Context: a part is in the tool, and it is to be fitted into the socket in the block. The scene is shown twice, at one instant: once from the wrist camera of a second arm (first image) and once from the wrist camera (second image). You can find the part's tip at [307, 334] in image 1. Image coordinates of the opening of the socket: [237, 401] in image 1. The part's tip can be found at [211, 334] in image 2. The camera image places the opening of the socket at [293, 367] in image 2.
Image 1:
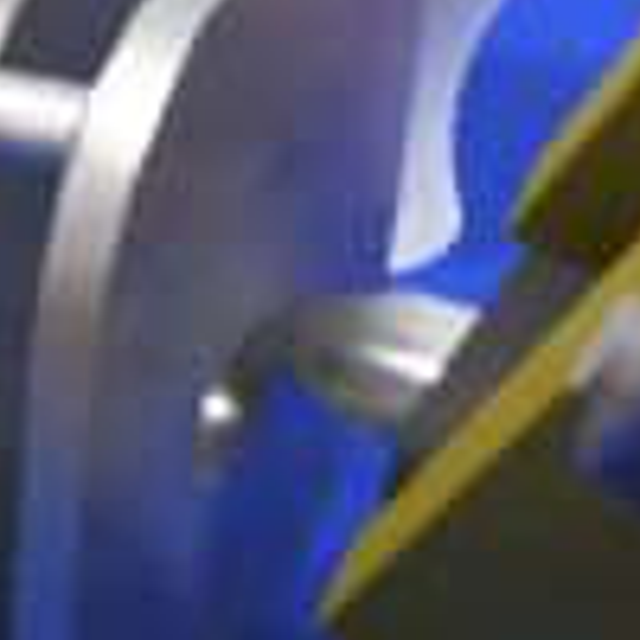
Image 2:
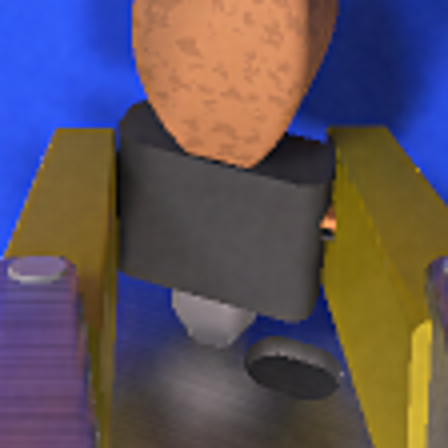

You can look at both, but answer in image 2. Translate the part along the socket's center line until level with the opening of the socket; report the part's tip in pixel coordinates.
[211, 335]

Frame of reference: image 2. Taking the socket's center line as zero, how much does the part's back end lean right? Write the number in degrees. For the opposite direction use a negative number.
1

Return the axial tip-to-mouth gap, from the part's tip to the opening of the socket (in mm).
0

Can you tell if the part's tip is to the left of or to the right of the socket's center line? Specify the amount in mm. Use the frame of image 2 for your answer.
10 mm left

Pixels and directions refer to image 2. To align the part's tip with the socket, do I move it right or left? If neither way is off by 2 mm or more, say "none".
Right

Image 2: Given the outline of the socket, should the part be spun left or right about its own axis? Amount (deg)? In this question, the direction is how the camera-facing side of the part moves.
2° left

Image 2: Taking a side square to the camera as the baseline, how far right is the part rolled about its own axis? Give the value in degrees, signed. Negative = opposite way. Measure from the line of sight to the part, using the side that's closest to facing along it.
-16

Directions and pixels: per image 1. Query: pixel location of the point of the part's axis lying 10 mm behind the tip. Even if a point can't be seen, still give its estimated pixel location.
[465, 386]

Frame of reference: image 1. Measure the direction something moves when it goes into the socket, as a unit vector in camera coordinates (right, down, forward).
[-0.87, -0.30, 0.39]

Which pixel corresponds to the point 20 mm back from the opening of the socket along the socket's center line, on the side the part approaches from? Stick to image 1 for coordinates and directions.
[575, 490]

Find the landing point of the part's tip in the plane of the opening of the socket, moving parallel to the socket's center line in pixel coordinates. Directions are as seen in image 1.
[302, 333]

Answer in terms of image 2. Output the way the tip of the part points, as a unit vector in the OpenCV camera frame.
[-0.03, 0.80, 0.60]

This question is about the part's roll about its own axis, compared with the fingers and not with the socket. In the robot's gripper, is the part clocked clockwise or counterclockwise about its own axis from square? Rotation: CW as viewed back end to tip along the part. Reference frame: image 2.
Clockwise

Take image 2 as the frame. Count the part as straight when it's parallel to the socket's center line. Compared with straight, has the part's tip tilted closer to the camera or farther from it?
Closer to the camera.

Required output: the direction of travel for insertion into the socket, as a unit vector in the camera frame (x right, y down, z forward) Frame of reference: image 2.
[0.01, 0.76, 0.65]

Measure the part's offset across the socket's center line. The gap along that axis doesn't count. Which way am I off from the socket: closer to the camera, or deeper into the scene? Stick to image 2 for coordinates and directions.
Deeper into the scene.

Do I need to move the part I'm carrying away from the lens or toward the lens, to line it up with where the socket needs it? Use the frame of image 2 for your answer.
I need to move it toward the lens.

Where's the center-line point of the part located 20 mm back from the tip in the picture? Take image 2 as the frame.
[221, 206]

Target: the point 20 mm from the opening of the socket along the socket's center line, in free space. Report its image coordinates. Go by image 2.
[304, 248]

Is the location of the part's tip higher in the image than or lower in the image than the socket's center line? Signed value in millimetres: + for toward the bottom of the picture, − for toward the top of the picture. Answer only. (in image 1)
-5

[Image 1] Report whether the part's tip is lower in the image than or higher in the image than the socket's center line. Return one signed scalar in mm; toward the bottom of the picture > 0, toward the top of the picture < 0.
-5
